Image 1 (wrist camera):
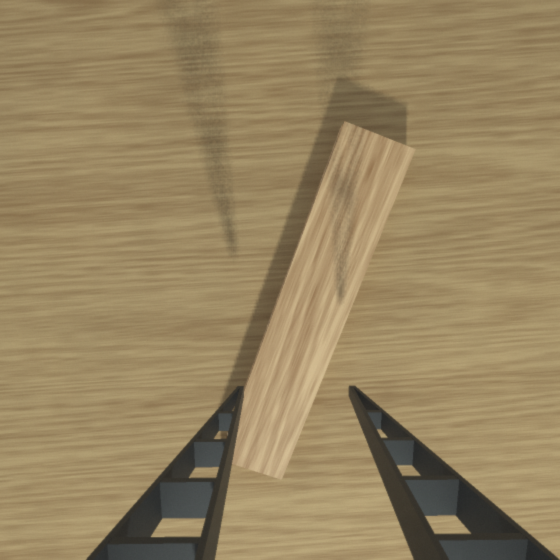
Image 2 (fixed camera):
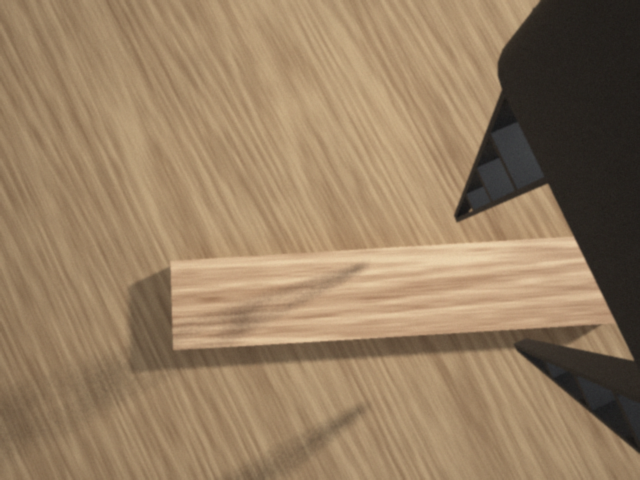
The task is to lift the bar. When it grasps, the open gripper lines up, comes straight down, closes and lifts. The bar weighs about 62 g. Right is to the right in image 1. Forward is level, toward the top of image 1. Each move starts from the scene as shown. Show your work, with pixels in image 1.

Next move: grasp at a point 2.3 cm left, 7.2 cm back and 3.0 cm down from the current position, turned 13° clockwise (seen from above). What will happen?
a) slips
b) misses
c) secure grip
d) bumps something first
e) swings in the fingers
Open fingertips: (215, 466) and (298, 483)
Their height above the table: 0.5 cm
Way in: clear.
Between the pads: nothing. They close 0.3 cm to the side of it.
Answer: b

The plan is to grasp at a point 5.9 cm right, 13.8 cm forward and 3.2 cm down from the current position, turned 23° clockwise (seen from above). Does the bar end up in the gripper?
Open fingertips: (356, 107) and (443, 148)
Their height above the table: 0.2 cm
Way in: clear.
Between the pads: nothing. They close 0.8 cm to the side of it.
Answer: No.
